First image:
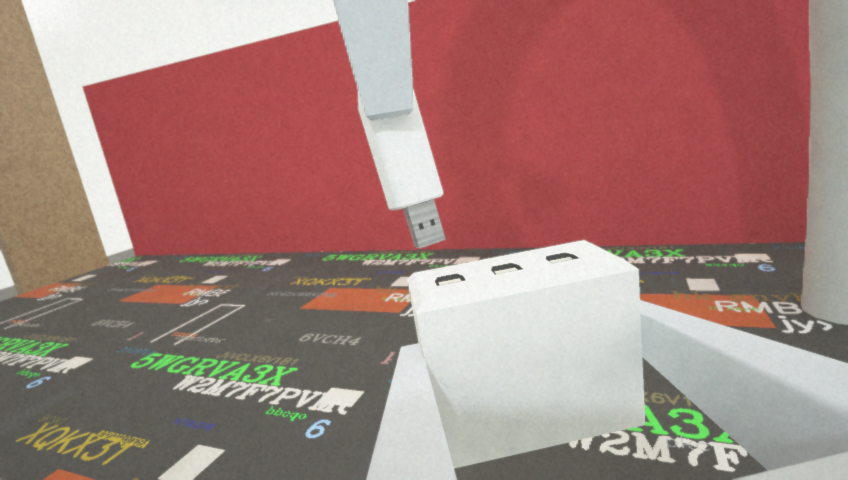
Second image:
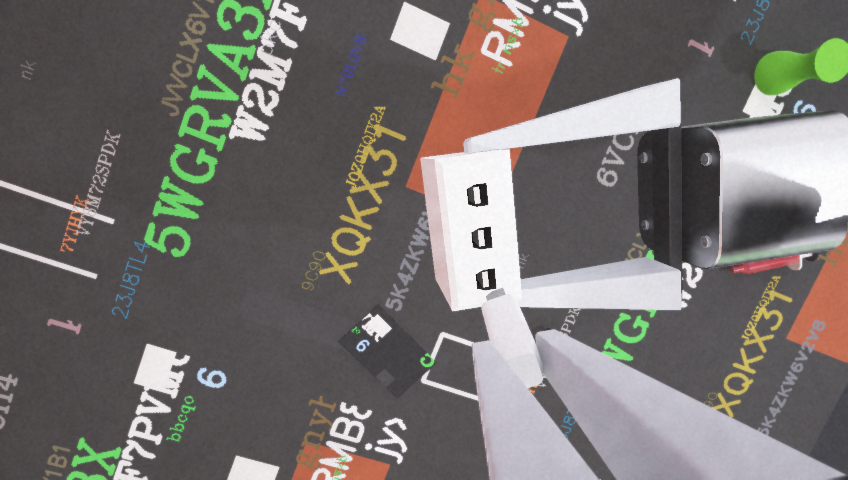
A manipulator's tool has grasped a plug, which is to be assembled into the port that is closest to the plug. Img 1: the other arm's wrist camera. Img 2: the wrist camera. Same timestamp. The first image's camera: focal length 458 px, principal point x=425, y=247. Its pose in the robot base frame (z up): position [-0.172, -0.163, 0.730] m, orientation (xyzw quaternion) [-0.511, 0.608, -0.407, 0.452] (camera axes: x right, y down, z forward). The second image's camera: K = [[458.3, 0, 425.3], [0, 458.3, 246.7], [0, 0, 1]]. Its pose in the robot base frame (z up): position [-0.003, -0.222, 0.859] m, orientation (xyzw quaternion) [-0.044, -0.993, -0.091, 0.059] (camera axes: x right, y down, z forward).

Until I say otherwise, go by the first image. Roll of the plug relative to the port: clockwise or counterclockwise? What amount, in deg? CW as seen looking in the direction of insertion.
Counterclockwise, 14 degrees
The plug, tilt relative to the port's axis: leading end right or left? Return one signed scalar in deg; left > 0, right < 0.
-7
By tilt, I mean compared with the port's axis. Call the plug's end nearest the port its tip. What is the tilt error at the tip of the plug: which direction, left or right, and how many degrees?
Right, 7°
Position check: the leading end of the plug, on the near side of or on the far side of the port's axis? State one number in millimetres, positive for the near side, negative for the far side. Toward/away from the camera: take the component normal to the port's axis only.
1.2
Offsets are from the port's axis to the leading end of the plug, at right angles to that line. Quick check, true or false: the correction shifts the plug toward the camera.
False
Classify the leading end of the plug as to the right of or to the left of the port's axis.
Left
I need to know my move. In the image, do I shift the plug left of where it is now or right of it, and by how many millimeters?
Right of it, 4.3 mm
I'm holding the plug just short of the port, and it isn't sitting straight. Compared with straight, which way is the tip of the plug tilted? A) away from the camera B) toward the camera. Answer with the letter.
B
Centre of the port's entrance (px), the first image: x=449, y=279
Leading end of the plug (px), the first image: x=428, y=243
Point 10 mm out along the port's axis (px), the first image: x=444, y=246
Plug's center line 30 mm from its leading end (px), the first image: x=397, y=140
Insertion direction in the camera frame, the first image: [0.16, 0.95, 0.25]
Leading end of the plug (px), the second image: x=496, y=299
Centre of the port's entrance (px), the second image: x=486, y=279
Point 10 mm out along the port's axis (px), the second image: x=492, y=287
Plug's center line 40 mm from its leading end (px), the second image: x=517, y=358
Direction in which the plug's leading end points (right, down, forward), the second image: [-0.01, -0.33, 0.94]
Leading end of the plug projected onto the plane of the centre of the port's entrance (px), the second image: x=488, y=290
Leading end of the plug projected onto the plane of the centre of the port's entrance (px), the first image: x=434, y=282
